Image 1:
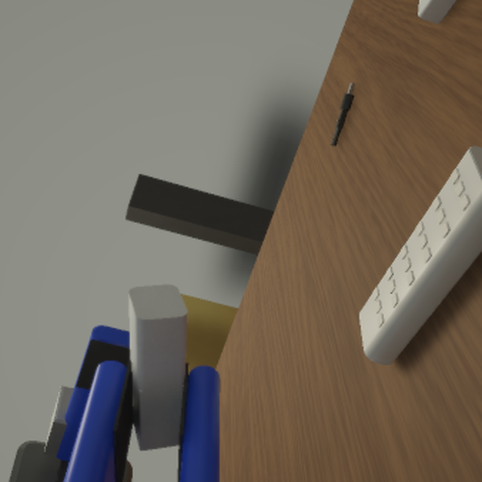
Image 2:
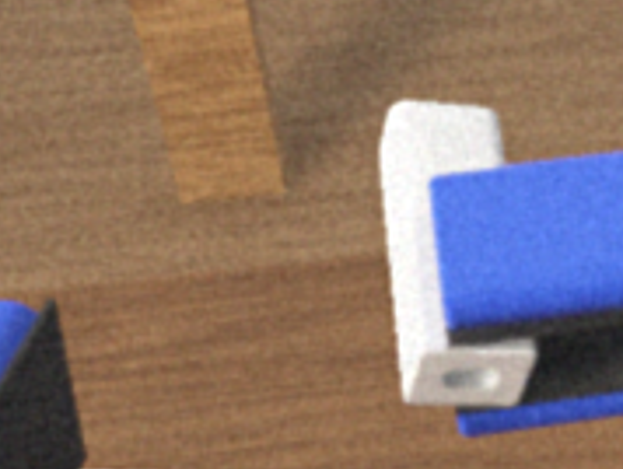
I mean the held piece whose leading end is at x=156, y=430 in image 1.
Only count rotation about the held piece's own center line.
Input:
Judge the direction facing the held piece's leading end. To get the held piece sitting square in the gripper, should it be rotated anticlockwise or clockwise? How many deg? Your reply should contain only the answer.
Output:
Anticlockwise, 16°
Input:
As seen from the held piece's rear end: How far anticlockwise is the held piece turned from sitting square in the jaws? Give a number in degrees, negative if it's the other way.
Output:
+16
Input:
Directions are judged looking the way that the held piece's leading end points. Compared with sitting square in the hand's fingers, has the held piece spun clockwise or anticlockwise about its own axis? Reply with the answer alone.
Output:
Anticlockwise
